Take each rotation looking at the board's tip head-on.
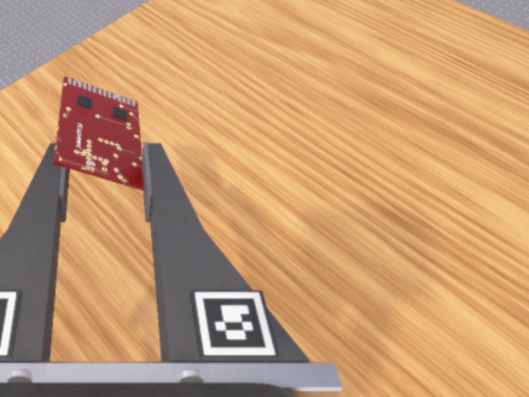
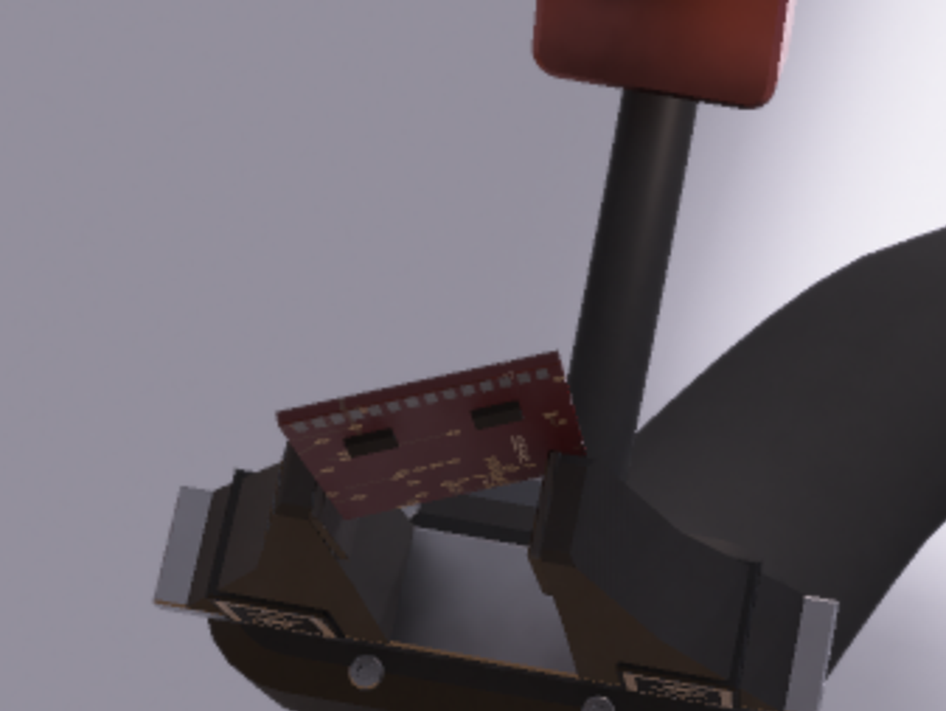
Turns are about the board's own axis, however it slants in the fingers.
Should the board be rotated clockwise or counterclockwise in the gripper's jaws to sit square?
clockwise
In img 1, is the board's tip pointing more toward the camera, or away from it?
away
